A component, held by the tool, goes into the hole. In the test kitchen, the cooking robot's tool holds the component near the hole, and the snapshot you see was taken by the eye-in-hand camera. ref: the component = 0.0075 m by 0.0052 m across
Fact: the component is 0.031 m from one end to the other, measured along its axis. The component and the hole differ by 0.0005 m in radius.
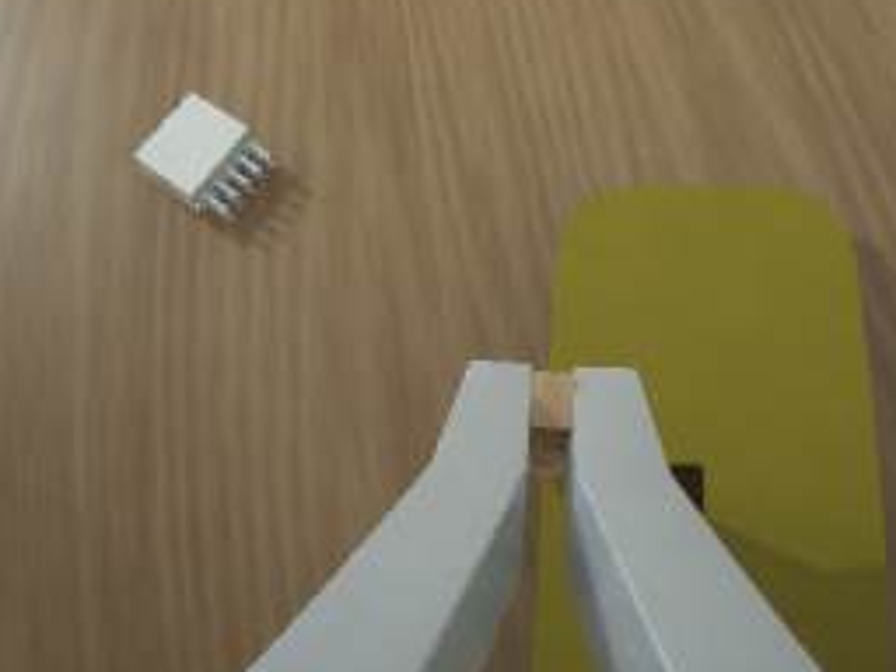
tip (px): (545, 452)
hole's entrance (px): (685, 488)
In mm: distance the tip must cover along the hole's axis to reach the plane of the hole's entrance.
Hard to tell from nearly end-on: about 0 to 13 mm. A look from the side would help.
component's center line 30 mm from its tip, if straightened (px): (542, 402)
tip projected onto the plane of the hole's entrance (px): (545, 456)
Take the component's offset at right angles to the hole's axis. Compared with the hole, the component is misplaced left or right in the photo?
Left
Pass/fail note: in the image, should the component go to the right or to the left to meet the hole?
To the right
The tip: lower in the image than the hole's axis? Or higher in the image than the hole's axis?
higher
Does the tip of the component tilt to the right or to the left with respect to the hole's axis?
left
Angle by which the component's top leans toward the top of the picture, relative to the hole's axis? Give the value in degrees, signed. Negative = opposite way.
0.4
